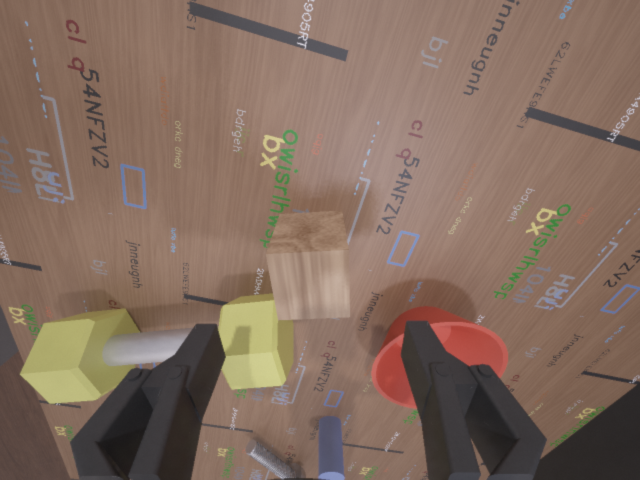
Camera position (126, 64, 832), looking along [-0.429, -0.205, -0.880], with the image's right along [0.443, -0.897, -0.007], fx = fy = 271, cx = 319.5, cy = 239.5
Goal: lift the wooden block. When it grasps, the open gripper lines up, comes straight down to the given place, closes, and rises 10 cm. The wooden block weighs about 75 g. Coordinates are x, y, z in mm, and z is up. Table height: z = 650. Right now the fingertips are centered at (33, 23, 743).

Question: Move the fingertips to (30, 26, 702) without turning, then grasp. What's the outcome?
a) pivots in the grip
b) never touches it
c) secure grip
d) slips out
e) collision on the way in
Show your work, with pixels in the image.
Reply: Open fingertips: (237, 289) and (378, 287)
Their height above the table: 52 mm
Way in: clear.
The fingers overlap it by 4 mm from their tips.
Width at the pads: 45 mm
Once gripped, the pads press on it head-on.
Weight: about 75 g
Center of mass: (312, 261), 3 mm horizontally from the middle of where it's gripped
The pads can hold that.
Answer: c

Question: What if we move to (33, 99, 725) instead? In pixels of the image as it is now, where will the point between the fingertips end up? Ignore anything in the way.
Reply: (167, 258)

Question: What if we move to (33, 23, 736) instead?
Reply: (312, 329)

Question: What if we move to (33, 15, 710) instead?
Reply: (326, 298)

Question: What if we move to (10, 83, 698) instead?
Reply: (209, 273)

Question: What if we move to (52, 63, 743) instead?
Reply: (243, 279)

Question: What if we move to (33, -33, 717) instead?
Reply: (399, 334)

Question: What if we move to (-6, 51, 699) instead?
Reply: (250, 310)
